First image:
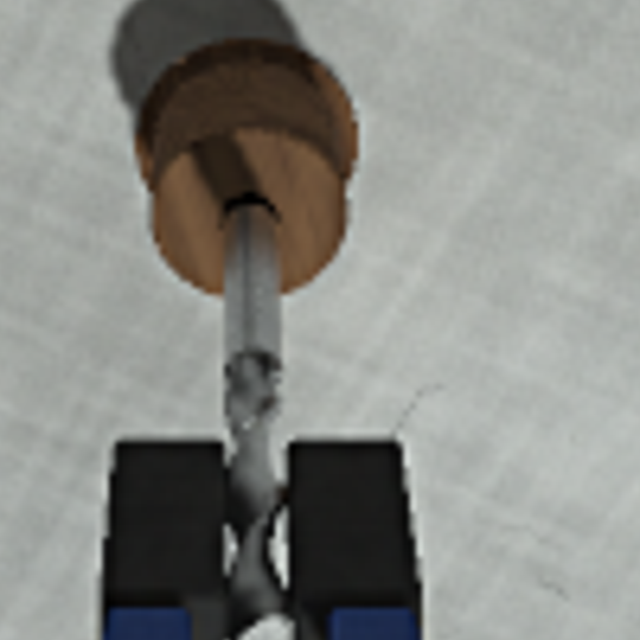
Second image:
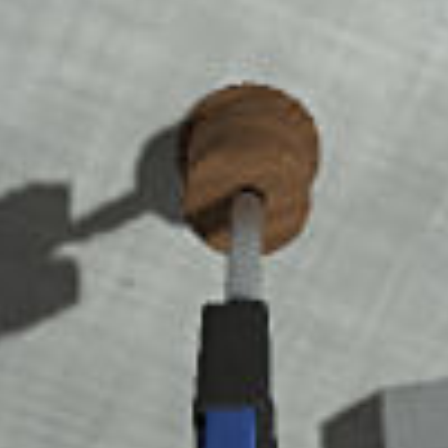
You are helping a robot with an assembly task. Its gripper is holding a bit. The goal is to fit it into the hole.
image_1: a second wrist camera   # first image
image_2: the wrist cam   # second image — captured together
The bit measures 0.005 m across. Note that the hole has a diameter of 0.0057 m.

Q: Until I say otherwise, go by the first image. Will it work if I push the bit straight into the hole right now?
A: Yes. It's lined up and straight, so push it straight in.

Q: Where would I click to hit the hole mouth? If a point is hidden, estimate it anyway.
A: [248, 218]

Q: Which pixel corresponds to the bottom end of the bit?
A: [250, 224]

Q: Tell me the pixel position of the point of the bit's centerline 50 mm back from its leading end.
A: [258, 561]

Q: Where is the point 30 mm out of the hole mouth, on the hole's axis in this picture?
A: [253, 394]

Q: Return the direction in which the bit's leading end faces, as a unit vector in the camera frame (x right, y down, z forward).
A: [0.02, -0.53, 0.85]

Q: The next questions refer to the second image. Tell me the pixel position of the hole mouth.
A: [247, 202]

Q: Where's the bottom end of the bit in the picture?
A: [246, 205]

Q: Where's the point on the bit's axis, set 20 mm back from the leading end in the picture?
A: [243, 283]

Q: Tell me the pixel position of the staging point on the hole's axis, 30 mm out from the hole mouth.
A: [242, 324]

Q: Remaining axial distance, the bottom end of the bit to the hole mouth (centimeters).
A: 0.1 cm

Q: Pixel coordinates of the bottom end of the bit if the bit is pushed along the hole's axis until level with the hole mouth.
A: [246, 201]

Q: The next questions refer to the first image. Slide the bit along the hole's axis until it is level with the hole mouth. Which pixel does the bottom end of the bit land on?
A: [250, 218]
